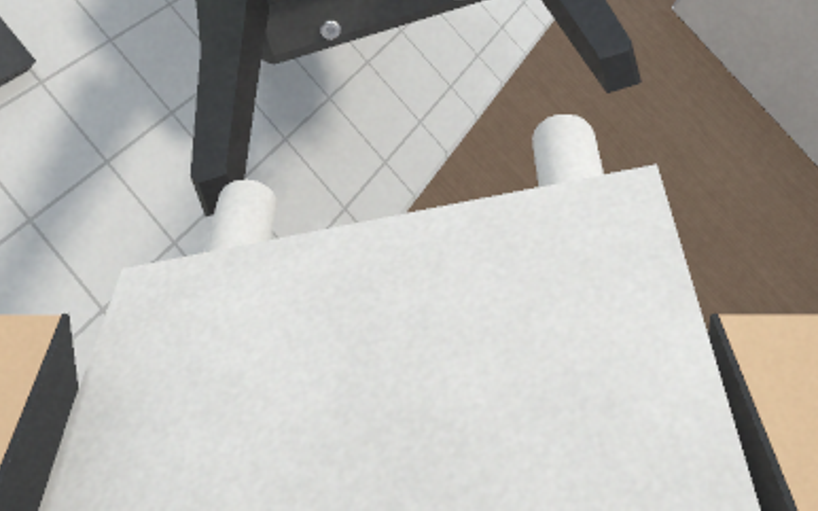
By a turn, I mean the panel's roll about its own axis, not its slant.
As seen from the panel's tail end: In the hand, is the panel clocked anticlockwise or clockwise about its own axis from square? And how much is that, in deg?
16° anticlockwise
